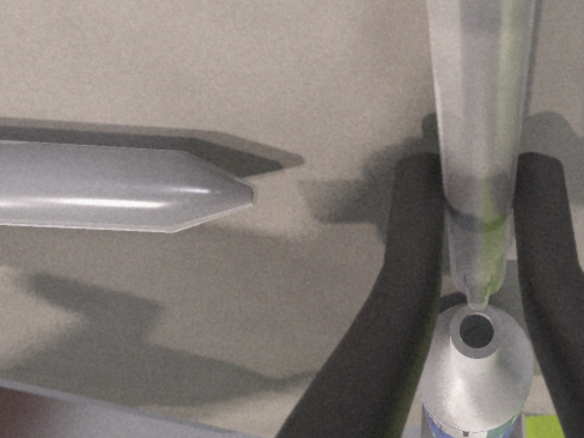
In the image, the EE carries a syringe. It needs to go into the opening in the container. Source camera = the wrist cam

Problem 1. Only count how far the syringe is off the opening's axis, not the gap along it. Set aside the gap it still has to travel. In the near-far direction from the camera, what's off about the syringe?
It's too far from the camera.
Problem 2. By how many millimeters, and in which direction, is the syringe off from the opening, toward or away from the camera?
2.0 mm away from the camera
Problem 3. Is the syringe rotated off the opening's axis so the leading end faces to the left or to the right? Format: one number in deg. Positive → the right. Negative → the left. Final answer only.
1
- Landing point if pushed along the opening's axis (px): [476, 321]
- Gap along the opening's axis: 13.1 mm
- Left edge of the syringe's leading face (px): [467, 299]
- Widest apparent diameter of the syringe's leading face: 21 px
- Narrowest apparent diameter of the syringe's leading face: 20 px
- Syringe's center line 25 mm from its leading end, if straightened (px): [481, 246]
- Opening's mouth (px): [476, 330]
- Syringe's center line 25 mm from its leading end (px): [478, 245]
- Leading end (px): [477, 300]
